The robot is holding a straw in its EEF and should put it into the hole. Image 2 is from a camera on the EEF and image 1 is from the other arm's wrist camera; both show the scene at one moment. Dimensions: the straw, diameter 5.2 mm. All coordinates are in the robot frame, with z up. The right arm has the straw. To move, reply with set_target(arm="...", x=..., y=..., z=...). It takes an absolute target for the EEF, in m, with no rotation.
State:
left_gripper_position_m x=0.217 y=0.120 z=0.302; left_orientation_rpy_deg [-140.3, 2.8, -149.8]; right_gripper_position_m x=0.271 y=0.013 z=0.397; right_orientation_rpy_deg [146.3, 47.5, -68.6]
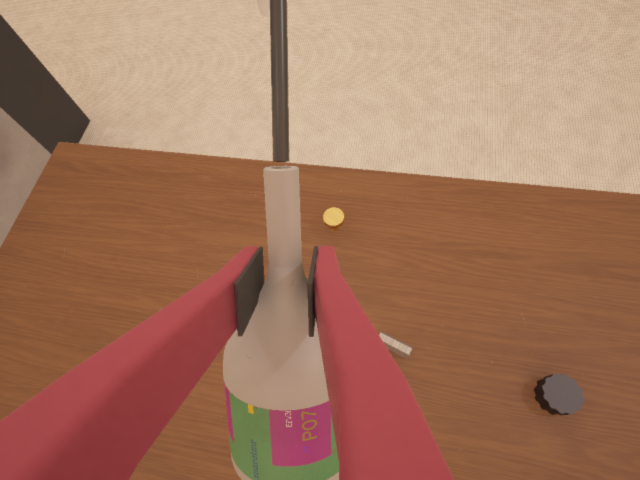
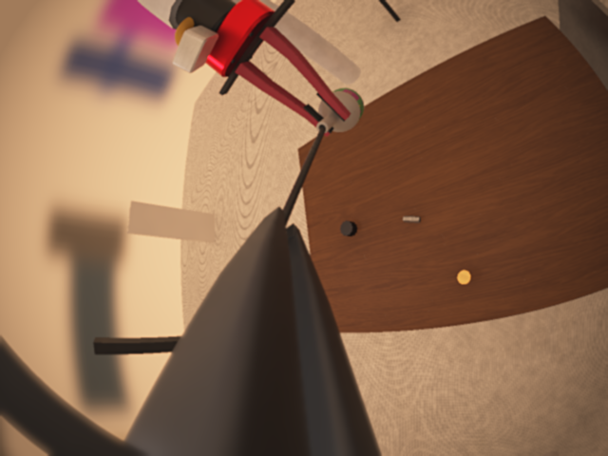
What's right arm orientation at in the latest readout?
[146.3, 47.5, -68.6]
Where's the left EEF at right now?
x=0.217 y=0.120 z=0.302
